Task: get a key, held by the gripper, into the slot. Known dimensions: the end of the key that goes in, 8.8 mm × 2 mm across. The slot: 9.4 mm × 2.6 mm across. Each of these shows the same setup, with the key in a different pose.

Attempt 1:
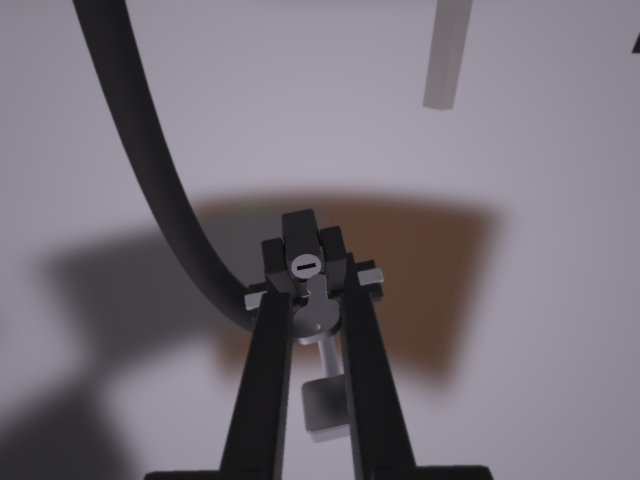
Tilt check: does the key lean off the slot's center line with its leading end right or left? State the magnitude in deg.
6° right
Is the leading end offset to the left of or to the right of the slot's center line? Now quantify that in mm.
3.8 mm right
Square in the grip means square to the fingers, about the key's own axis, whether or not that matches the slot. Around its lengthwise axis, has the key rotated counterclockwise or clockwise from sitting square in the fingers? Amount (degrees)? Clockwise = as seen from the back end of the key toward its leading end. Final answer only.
21° counterclockwise
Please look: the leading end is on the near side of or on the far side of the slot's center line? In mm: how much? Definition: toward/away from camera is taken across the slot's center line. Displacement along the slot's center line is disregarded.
2.2 mm to the near side
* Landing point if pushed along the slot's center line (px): [313, 261]
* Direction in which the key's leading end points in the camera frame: [-0.02, -0.43, 0.90]

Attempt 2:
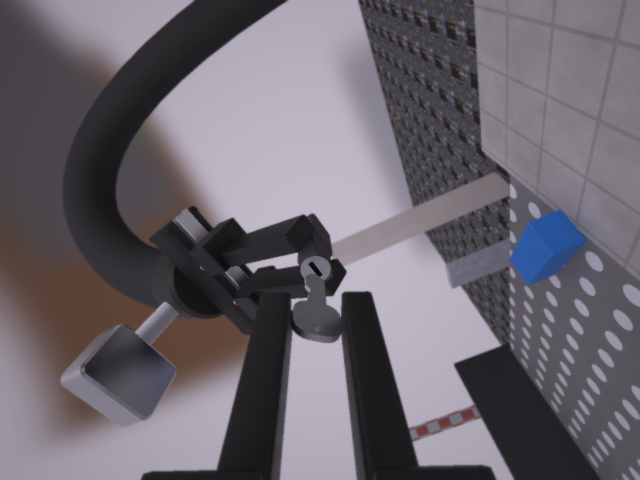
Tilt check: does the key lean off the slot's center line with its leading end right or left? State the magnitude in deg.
1° left
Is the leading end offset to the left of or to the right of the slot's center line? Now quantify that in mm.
1.0 mm left
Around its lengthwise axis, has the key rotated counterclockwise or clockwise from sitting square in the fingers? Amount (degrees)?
16° clockwise
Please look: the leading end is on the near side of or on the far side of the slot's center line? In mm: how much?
2.0 mm to the near side
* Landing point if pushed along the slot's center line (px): [313, 265]
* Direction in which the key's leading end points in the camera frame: [-0.05, -0.43, 0.90]

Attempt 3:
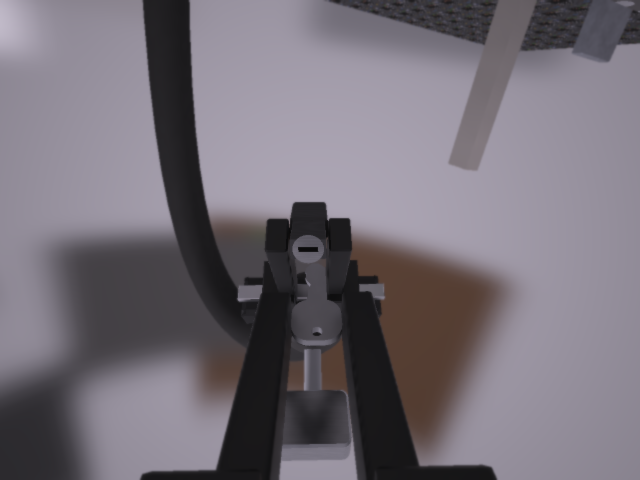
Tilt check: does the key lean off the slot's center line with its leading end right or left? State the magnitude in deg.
1° left
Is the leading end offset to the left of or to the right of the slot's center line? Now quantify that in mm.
3.3 mm right
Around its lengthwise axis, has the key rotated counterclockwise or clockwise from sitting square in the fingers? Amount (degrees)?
0°
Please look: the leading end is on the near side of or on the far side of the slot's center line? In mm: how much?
3.5 mm to the far side
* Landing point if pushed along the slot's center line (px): [315, 256]
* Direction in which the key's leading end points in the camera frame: [-0.03, -0.62, 0.79]

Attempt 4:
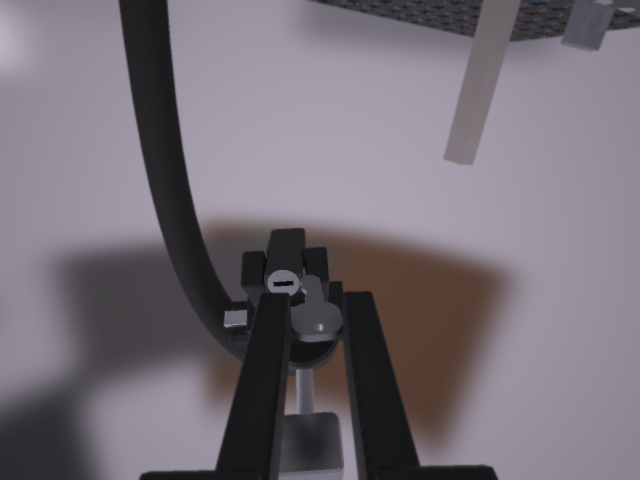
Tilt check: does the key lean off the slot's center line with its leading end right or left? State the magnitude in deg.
5° left
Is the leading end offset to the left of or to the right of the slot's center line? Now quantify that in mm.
11.6 mm right
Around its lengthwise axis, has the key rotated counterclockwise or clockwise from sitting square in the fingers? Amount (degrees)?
0°
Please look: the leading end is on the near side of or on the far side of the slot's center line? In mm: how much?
4.5 mm to the near side
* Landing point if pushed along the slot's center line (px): [309, 276]
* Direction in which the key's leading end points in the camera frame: [-0.12, -0.42, 0.90]

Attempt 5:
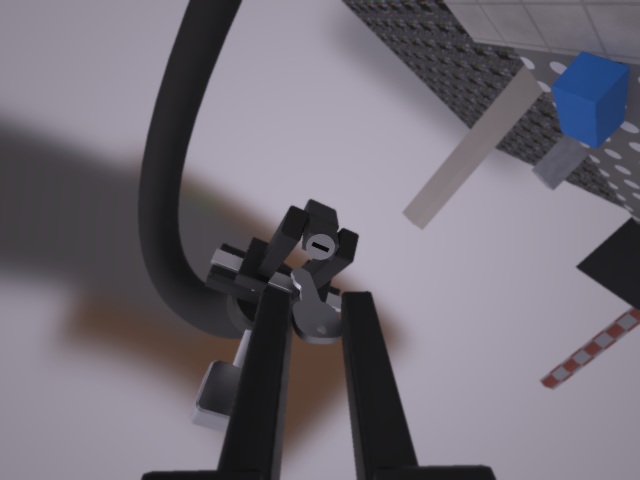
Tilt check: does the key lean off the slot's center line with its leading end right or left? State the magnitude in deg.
15° left
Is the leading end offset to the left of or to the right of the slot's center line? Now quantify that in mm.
10.3 mm left
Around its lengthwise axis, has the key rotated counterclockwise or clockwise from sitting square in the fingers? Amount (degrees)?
20° clockwise
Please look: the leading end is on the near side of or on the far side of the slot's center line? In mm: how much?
0.1 mm to the near side
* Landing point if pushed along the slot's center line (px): [300, 246]
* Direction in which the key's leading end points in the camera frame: [-0.27, -0.55, 0.79]

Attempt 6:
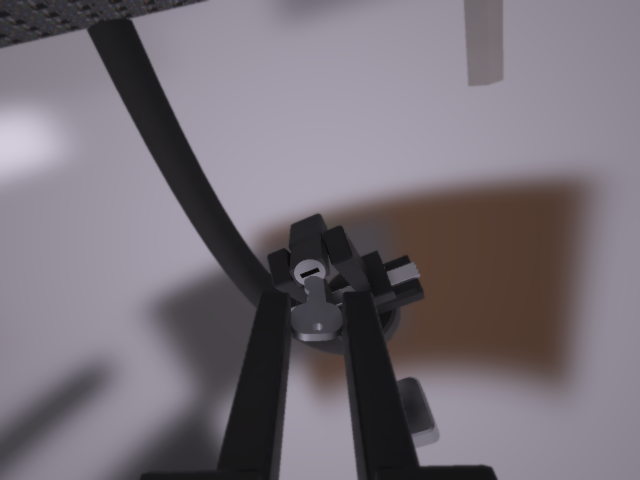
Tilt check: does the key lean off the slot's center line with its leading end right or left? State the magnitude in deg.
1° left
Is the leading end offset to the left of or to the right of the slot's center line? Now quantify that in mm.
1.5 mm right
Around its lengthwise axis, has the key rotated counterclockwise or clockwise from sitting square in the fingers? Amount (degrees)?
0°
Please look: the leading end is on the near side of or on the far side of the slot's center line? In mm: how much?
0.2 mm to the near side
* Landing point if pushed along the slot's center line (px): [313, 272]
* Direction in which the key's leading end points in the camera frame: [-0.06, -0.40, 0.91]

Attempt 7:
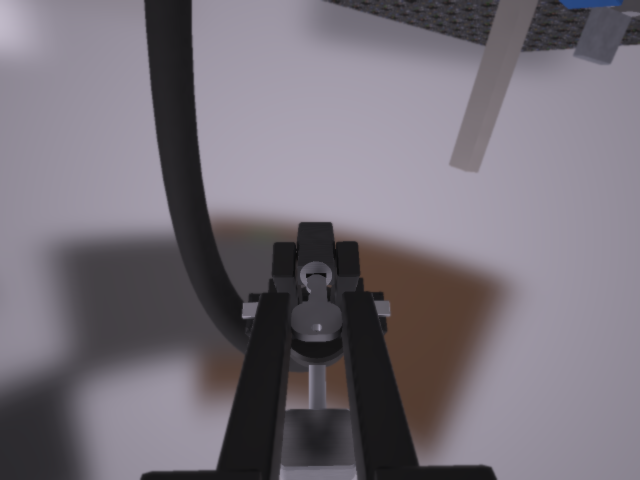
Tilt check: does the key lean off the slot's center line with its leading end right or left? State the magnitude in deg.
0°
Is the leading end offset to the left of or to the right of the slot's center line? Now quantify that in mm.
0.0 mm
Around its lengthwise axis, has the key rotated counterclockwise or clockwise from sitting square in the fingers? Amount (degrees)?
0°
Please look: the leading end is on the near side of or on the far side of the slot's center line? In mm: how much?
0.0 mm
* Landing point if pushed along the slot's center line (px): [316, 275]
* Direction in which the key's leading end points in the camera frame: [-0.02, -0.43, 0.90]

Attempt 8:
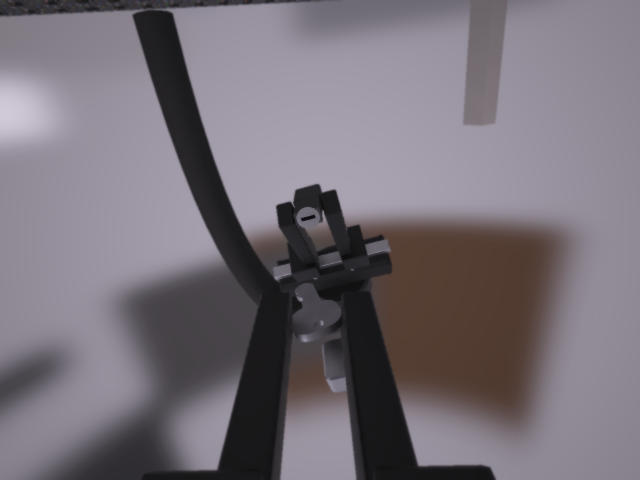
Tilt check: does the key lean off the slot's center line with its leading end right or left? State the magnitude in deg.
11° left
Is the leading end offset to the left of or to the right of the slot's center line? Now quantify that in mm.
1.1 mm left
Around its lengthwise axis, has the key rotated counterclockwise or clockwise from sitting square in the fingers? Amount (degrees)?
17° counterclockwise
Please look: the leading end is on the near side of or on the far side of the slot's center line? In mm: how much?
6.9 mm to the far side
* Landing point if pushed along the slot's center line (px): [306, 227]
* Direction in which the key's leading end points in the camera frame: [-0.21, -0.27, 0.94]
